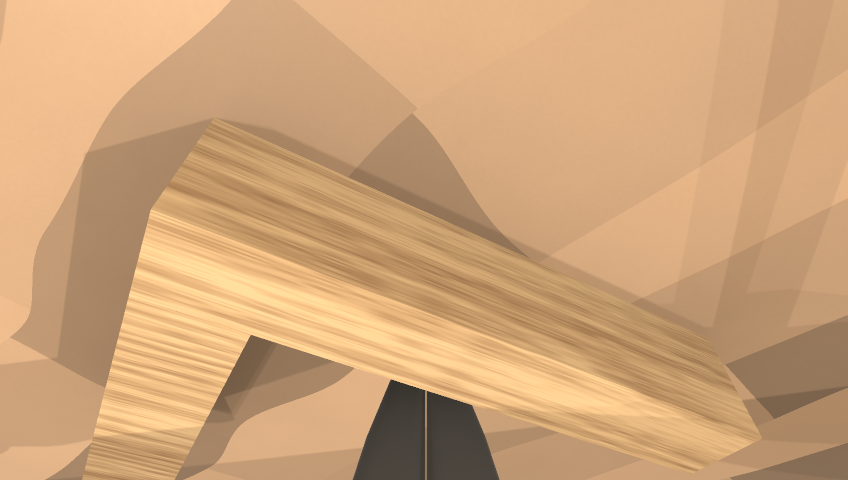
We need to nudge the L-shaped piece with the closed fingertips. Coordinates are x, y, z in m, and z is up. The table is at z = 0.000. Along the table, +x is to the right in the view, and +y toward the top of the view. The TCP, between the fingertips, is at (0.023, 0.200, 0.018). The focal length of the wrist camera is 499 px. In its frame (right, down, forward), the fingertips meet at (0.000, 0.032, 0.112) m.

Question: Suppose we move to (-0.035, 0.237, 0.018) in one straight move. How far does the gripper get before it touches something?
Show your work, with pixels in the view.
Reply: Path of the gripper's tip: (425, 380) to (95, 257)
Height above the table: 0.018 m to 0.018 m
After 0.021 m, a finger hits the L-shaped piece at (383, 376).
Answer: About 0.021 m

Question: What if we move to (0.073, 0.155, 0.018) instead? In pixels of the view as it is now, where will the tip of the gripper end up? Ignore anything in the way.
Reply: (601, 472)

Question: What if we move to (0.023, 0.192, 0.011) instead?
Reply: (425, 375)
